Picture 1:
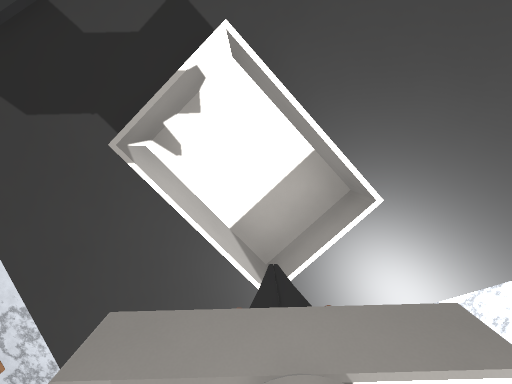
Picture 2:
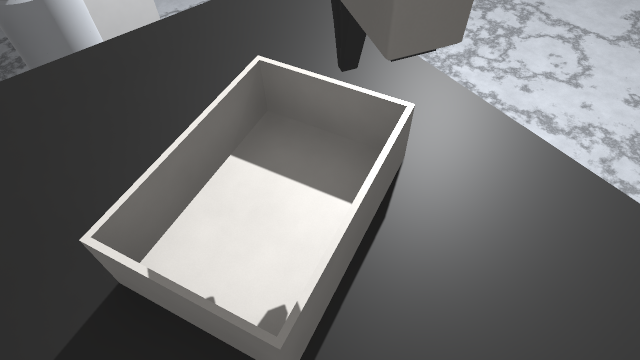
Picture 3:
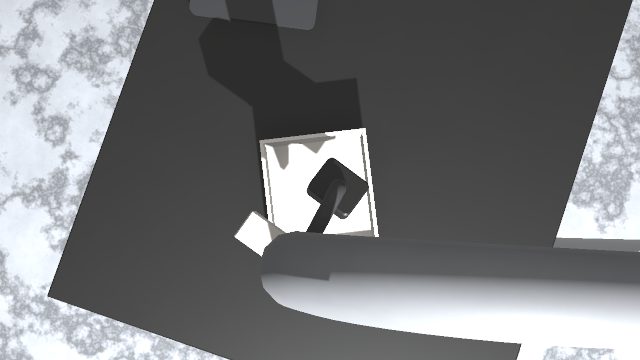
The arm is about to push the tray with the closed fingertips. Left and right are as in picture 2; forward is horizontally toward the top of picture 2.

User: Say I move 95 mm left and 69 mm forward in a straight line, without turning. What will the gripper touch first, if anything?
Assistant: Nothing
